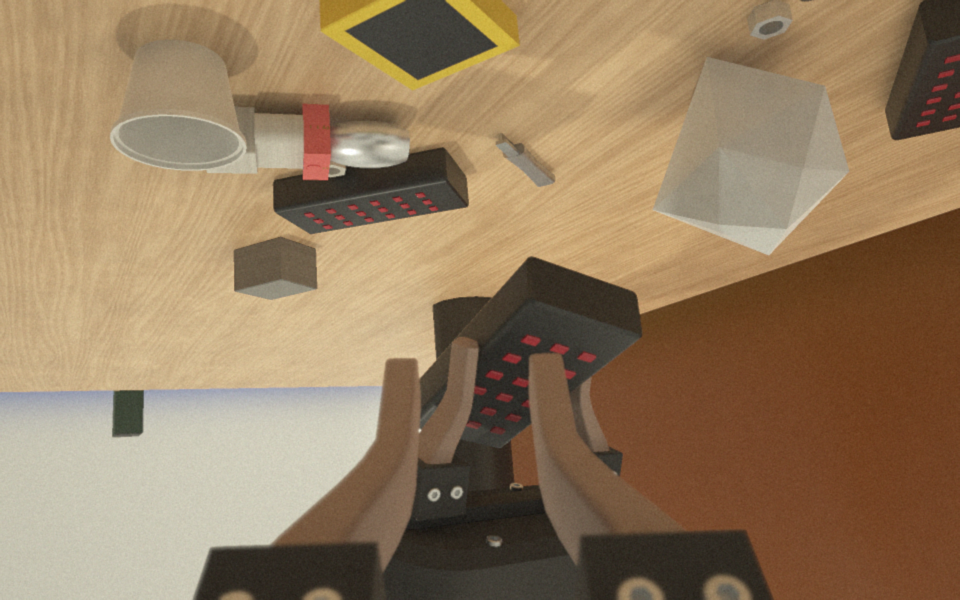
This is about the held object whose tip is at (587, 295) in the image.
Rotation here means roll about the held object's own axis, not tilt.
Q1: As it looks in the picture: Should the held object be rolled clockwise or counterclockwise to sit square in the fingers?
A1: Counterclockwise

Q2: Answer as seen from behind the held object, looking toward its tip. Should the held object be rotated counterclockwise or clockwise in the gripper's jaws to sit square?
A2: Clockwise

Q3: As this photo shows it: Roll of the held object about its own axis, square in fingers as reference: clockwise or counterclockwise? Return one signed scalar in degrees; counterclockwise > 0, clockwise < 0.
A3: -16

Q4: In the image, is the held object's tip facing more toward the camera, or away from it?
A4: Toward
